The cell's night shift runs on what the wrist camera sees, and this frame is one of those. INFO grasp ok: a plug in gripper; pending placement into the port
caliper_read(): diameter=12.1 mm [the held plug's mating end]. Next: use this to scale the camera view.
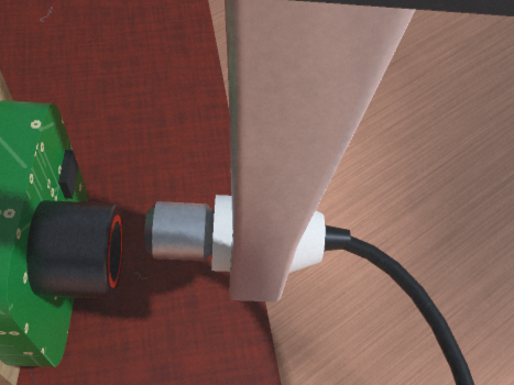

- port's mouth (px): [115, 251]
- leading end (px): [147, 229]
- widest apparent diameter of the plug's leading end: 40 px
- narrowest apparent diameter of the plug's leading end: 5 px
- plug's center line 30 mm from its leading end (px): [289, 236]
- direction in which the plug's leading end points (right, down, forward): [-1.00, -0.05, -0.06]
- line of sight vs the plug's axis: 83°
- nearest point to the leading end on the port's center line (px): [146, 252]
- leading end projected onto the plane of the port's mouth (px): [116, 228]
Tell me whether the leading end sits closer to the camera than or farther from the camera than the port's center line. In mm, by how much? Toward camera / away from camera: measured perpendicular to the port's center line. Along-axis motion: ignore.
closer, 0.3 mm
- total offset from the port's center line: 4.8 mm
